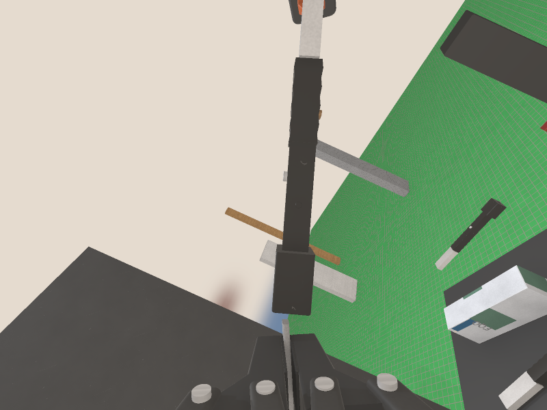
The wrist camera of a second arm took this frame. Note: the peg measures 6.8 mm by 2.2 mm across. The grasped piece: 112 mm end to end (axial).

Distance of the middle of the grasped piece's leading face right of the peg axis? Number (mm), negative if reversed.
2.0

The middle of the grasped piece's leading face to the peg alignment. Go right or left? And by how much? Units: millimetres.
Left, 2.0 mm

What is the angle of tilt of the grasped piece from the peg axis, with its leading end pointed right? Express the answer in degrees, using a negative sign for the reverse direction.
-7

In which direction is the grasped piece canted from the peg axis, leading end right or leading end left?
Left

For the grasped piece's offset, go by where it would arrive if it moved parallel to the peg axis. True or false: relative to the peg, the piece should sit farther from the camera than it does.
True

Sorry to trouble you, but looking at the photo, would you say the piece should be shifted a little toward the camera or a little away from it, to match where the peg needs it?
away

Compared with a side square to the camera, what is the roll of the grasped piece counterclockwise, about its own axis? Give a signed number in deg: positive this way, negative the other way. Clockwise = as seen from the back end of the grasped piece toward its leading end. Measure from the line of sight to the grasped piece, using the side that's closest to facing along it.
3

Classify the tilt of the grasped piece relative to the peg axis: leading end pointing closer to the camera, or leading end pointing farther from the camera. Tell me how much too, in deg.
Farther, 8°

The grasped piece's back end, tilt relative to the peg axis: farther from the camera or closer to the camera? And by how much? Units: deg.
Closer, 8°
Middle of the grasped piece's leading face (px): (290, 304)
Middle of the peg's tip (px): (285, 321)
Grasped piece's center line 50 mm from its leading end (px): (301, 152)
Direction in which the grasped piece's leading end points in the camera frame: [-0.07, 1.00, 0.01]
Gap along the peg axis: 6.9 mm
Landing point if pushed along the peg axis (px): (291, 326)
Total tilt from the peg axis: 11°
